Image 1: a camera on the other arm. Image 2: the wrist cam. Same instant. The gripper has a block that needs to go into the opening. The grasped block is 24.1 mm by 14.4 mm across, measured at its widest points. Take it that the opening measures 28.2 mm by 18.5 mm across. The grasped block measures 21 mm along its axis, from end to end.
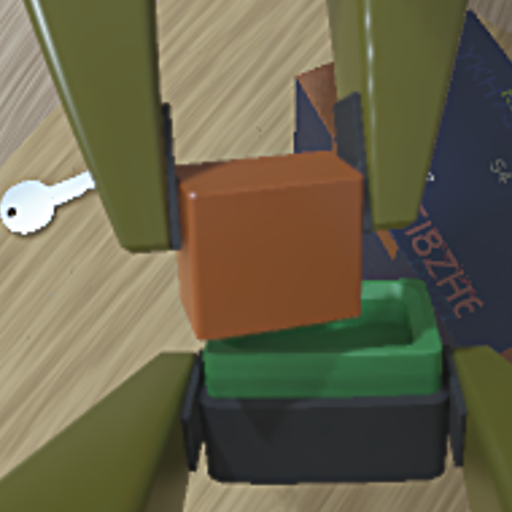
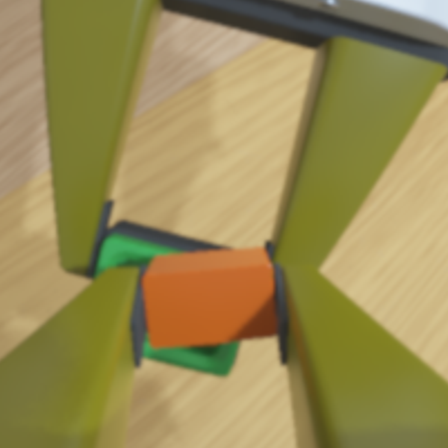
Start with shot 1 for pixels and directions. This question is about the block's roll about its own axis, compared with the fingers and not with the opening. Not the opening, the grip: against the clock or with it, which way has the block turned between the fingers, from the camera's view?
against
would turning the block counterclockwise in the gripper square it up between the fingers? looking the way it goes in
no
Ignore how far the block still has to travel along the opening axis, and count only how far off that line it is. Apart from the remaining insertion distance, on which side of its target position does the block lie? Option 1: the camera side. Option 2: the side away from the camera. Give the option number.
1
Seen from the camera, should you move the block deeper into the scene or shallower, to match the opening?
Deeper
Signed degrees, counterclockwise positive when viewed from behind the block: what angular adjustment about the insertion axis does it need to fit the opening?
-20
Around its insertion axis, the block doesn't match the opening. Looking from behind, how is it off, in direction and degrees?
Counter-clockwise by 20°
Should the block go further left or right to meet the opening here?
right
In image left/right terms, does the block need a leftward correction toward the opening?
No
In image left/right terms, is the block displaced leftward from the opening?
Yes
